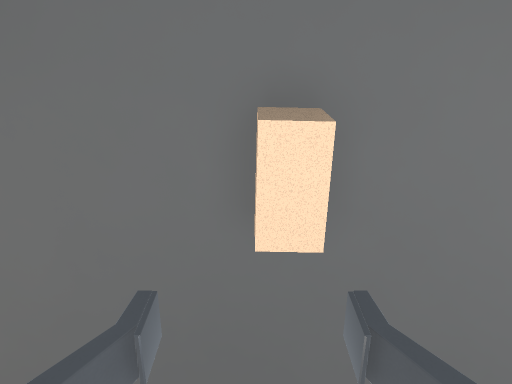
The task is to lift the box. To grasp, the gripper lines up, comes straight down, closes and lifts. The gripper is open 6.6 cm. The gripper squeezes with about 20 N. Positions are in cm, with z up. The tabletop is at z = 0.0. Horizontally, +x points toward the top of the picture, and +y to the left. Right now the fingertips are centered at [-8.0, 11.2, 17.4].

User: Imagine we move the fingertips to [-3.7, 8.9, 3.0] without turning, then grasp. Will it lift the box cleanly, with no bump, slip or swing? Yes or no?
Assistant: Yes

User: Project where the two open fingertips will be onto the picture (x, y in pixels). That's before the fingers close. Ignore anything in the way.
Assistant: [239, 120] and [337, 120]

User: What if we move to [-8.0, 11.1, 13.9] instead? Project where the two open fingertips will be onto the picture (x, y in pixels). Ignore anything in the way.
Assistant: [182, 261] and [331, 262]

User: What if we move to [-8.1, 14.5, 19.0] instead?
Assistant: [44, 347] and [252, 347]

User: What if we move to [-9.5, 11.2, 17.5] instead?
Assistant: [162, 348] and [342, 348]
